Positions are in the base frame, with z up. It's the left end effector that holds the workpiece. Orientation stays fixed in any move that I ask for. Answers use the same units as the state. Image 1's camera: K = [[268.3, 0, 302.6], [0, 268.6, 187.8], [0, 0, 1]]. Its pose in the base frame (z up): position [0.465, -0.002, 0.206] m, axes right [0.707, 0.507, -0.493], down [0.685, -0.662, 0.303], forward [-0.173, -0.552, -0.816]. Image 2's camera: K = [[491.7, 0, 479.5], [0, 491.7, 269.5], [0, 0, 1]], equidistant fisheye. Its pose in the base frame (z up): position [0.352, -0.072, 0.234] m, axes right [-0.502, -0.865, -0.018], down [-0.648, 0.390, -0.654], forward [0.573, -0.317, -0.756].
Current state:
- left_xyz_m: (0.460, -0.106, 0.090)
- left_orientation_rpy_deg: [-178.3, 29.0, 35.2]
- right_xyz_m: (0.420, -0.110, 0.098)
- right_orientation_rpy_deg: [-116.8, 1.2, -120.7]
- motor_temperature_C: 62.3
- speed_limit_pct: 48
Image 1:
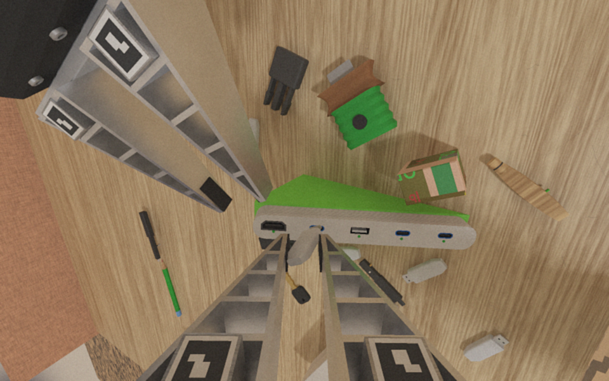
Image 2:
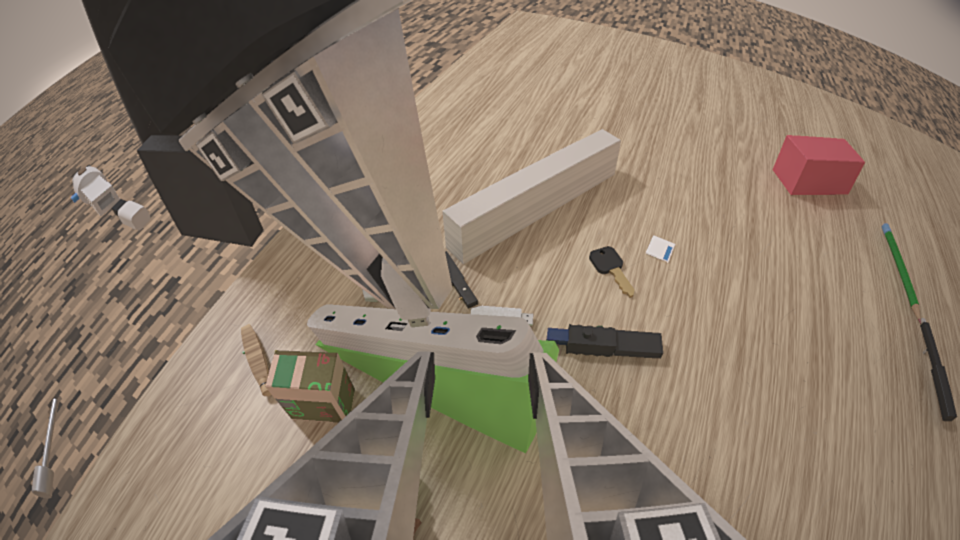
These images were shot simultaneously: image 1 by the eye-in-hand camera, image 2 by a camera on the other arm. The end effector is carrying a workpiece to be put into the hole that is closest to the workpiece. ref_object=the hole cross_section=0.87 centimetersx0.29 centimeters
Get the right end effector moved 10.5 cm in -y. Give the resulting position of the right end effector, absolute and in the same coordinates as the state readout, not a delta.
(0.420, -0.215, 0.098)
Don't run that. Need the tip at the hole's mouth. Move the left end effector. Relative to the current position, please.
(0.000, -0.008, -0.011)
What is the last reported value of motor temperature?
62.3 C
